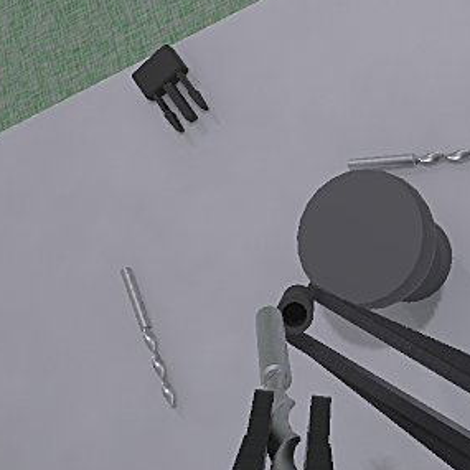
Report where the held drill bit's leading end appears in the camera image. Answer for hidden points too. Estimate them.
(268, 318)
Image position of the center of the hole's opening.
(294, 314)
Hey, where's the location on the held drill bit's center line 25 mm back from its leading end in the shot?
(275, 370)
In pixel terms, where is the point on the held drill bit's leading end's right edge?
(279, 317)
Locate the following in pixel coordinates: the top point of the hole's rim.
(294, 302)
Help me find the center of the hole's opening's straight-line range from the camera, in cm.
22.4 cm
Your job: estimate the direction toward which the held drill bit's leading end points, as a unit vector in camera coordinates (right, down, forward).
[-0.13, -0.15, 0.98]
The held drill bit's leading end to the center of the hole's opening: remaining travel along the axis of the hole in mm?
Unclear when looking along the axis: about 13 to 36 mm. A look from the side would help.
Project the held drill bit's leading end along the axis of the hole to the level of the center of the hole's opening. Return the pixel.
(273, 308)
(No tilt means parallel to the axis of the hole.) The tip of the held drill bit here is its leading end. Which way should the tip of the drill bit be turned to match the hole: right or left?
Right
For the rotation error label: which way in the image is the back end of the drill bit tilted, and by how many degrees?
Right, 5°
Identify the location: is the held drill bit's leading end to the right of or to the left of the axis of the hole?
Left
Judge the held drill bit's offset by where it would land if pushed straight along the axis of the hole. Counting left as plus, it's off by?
4 mm
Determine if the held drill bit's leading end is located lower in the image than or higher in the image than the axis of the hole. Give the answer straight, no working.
Higher
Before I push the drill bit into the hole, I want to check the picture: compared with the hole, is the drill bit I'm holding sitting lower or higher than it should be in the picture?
higher
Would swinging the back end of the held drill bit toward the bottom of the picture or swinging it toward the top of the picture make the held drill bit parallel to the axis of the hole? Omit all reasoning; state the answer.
Up
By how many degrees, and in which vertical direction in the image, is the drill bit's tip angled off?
14° up
